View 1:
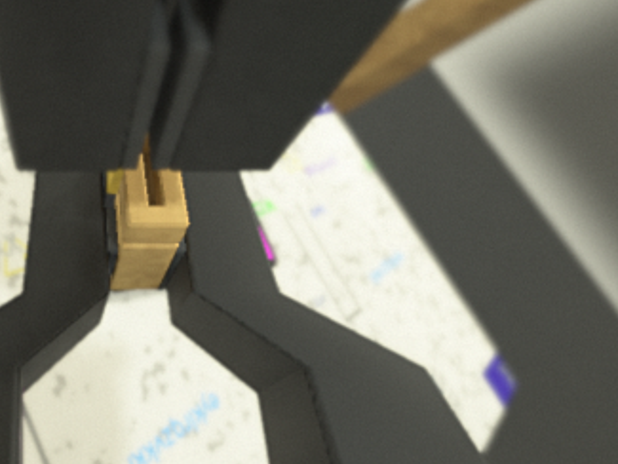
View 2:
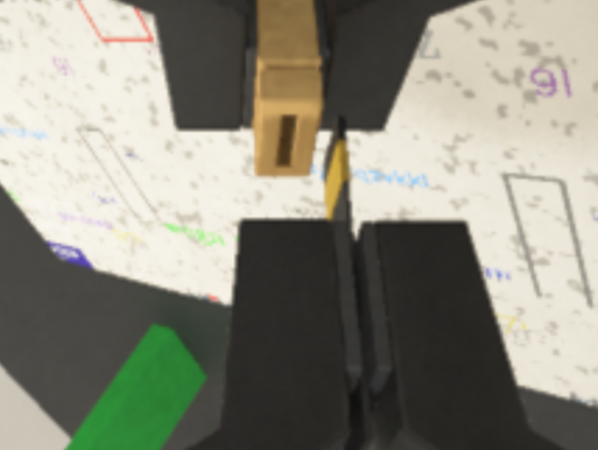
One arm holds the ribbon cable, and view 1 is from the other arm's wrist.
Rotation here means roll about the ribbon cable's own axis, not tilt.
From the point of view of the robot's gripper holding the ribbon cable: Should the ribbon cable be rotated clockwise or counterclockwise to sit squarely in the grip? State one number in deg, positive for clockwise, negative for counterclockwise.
-4
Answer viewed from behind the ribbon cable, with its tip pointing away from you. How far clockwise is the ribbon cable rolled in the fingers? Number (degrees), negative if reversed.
+4
